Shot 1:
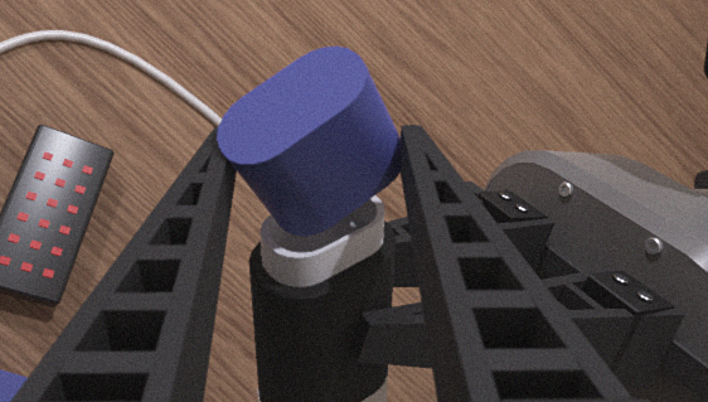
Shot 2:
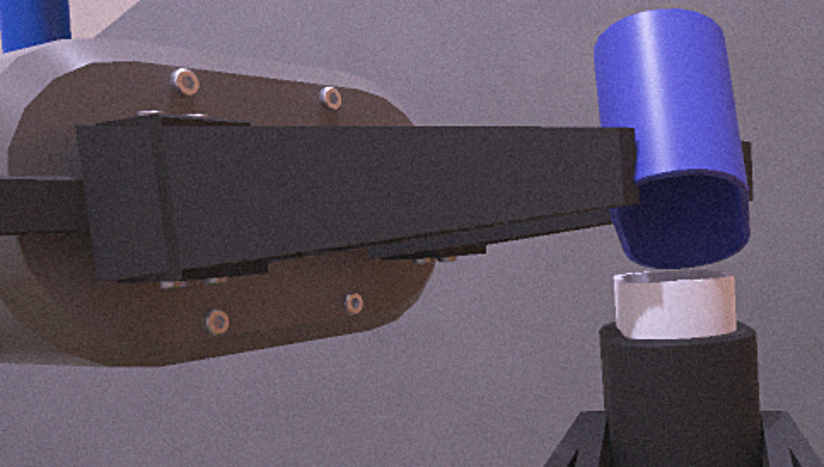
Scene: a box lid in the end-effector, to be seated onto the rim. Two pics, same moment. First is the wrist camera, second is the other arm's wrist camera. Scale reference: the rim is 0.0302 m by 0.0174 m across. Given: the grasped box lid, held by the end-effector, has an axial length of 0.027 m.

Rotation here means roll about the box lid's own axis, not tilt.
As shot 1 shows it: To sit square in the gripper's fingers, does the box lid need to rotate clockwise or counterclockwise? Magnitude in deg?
28 deg clockwise

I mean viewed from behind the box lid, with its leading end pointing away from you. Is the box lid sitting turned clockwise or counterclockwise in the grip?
Counterclockwise

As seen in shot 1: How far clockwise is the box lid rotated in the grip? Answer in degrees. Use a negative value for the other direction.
-28

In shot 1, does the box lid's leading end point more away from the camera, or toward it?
Away
